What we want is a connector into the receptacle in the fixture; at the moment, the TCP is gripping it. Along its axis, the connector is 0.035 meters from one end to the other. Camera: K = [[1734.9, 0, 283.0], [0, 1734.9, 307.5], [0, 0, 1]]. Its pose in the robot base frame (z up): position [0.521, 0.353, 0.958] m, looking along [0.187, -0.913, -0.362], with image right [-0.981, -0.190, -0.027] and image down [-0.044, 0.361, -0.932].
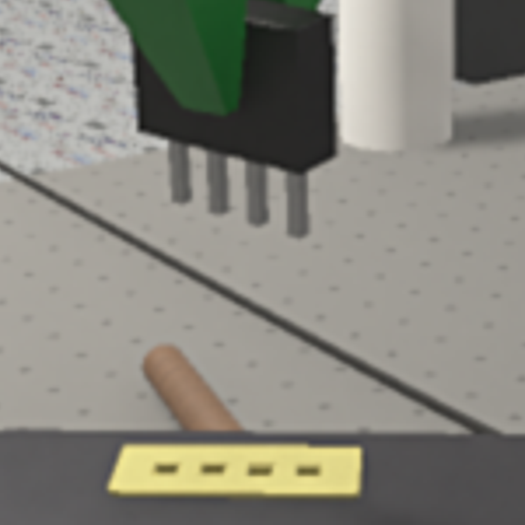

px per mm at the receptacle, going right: 6.0
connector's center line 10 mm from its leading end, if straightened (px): (236, 156)
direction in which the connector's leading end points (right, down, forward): [0.03, 0.89, 0.45]
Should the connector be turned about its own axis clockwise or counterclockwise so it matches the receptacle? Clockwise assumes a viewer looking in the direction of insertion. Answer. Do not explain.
counterclockwise
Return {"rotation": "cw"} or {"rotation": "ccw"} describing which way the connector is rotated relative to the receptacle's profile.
{"rotation": "cw"}
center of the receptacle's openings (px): (237, 468)
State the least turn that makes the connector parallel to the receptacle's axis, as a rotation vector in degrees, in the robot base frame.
[5, 1, 0]
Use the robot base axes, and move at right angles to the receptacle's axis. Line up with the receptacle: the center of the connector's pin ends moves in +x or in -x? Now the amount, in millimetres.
+x, 2 mm
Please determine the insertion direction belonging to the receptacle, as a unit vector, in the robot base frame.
[0.00, 0.00, -1.00]
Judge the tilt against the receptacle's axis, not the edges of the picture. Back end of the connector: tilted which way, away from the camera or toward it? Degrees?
Toward the camera, 5°
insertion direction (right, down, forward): [0.03, 0.93, 0.36]
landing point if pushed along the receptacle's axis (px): (248, 469)
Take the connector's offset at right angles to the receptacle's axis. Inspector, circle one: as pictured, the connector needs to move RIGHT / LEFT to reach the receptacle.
Left
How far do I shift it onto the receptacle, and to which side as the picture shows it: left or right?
2 mm to the left
